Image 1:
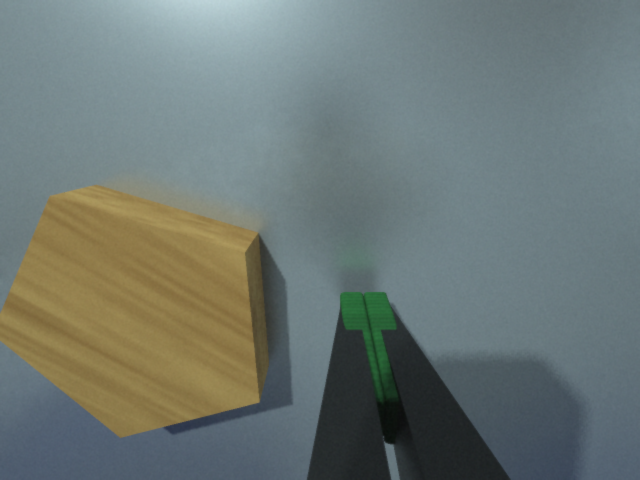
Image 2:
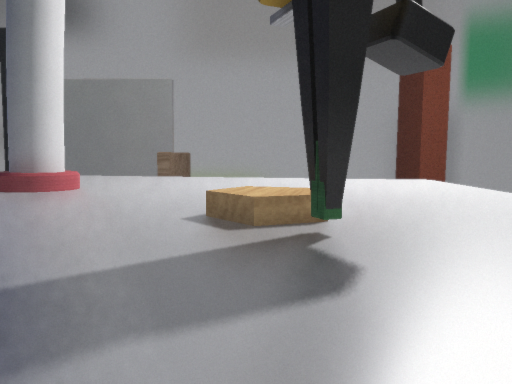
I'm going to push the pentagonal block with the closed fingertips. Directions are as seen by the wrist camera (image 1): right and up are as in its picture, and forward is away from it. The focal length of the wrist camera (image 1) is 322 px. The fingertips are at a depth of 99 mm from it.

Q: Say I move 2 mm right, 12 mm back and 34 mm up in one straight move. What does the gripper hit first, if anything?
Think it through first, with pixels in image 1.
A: Path of the gripper's tip: [362, 308] to [376, 192]
Height above the table: 8 mm to 8 mm
Nothing is in the way.
Answer: Nothing
